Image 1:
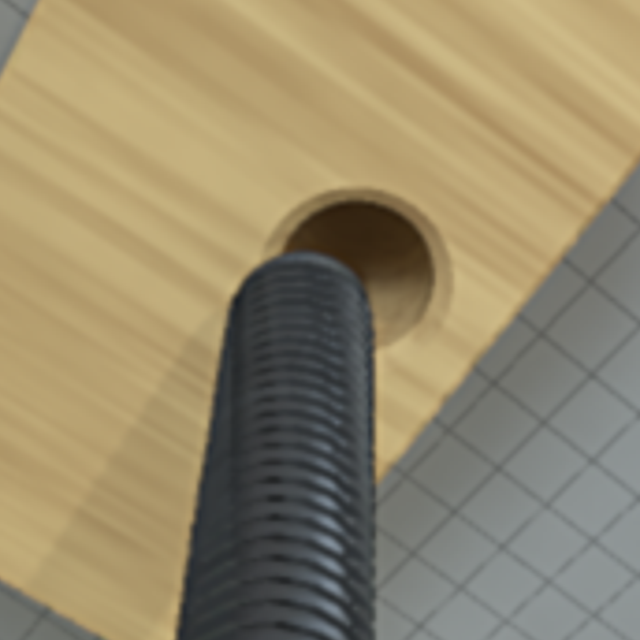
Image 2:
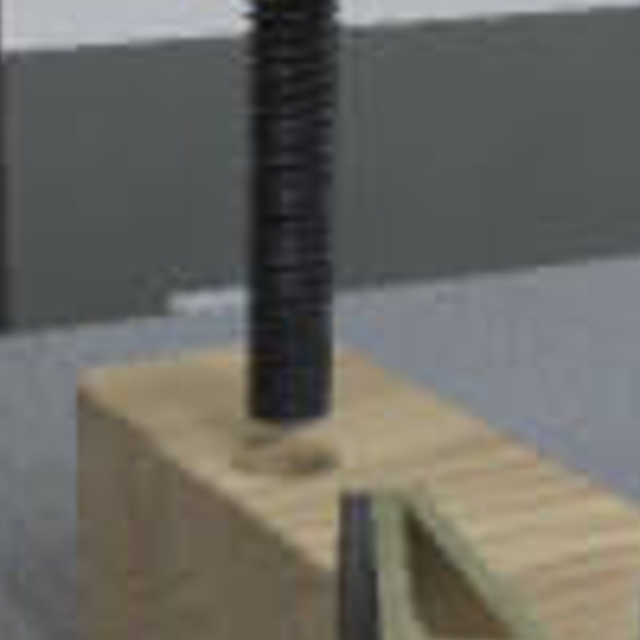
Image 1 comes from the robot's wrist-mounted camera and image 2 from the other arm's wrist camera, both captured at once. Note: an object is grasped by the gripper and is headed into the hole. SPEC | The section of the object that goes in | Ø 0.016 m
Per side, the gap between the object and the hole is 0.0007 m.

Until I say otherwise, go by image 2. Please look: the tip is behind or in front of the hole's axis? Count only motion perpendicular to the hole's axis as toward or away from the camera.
Behind
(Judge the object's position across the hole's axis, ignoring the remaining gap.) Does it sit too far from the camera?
Yes.
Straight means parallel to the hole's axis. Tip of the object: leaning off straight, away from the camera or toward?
Away
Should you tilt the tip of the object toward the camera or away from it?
toward
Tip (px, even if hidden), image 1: (300, 320)
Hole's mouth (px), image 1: (354, 285)
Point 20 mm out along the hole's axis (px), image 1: (344, 366)
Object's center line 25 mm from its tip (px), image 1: (291, 431)
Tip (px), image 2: (288, 411)
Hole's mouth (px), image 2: (279, 456)
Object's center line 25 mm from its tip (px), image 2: (289, 279)
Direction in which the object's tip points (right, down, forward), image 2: [0.03, 0.89, 0.45]
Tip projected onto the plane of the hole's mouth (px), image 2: (286, 445)
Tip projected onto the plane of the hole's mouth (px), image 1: (305, 295)
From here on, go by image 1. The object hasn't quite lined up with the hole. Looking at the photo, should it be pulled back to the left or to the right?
It should be pulled back to the right.
